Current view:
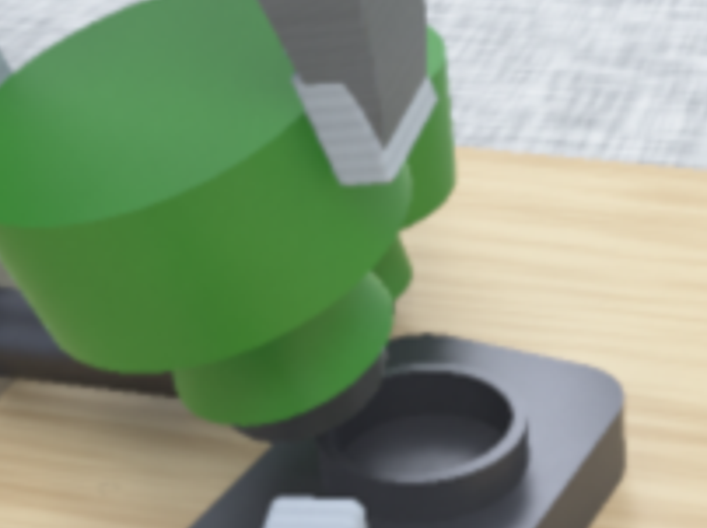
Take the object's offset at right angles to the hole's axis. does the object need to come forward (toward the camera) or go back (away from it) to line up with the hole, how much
forward, 8 mm
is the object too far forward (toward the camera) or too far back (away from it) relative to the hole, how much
too far back, 8 mm
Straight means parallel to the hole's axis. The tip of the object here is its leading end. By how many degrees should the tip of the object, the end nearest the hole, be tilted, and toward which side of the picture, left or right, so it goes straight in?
15° to the left
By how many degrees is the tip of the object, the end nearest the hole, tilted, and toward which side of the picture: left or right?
15° to the right
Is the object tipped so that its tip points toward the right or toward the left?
Its tip points toward the right.
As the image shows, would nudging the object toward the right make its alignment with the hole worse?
No
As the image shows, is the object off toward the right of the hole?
No
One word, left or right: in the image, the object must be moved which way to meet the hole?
right
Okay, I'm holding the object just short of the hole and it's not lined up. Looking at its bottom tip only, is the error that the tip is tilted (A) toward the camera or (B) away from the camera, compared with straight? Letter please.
B
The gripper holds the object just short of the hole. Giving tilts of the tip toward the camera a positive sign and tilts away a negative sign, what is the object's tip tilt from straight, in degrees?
-6°
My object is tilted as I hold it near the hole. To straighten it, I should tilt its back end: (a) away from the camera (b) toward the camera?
a
